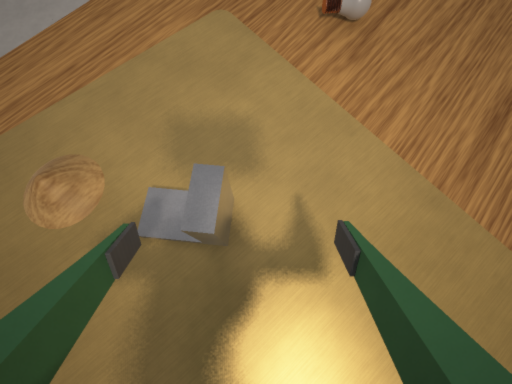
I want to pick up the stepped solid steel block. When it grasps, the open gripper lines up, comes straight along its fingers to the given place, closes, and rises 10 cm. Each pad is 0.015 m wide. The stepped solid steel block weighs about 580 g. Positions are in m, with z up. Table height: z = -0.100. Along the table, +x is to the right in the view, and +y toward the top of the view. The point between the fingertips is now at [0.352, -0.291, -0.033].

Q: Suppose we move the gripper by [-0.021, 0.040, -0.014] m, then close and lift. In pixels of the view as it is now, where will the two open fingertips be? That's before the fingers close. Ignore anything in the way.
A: [125, 175] and [289, 174]

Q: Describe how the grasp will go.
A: It's held firmly, and lifts cleanly.

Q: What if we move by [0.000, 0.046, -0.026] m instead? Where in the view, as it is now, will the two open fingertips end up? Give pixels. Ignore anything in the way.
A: [166, 174] and [316, 172]

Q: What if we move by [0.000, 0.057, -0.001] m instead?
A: [153, 141] and [325, 139]

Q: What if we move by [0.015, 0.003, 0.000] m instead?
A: [166, 228] and [361, 226]

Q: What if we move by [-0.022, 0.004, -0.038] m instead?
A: [132, 235] and [285, 233]
